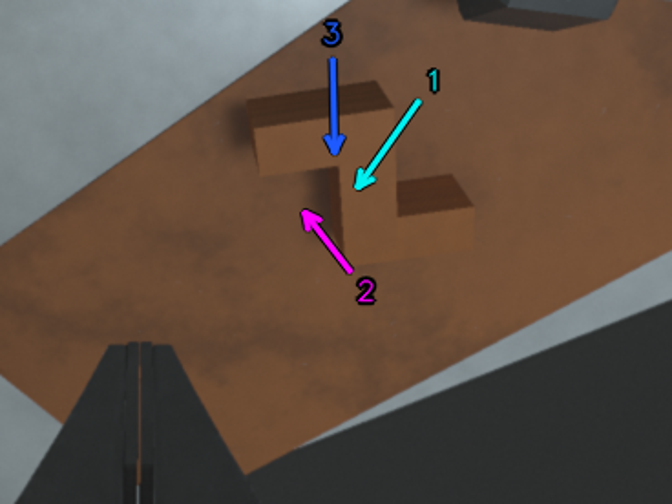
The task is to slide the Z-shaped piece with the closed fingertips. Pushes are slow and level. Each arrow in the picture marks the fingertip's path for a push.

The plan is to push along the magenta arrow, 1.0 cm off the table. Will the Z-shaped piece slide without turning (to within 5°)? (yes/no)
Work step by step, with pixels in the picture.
The push goes from (349, 270) to (304, 212).
In the picture, it goes mostly up.
The center of mass is at (360, 175).
The push's line passes left of the center of mass.
Pushing up, left of the center of mass, turns it clockwise.
Answer: no
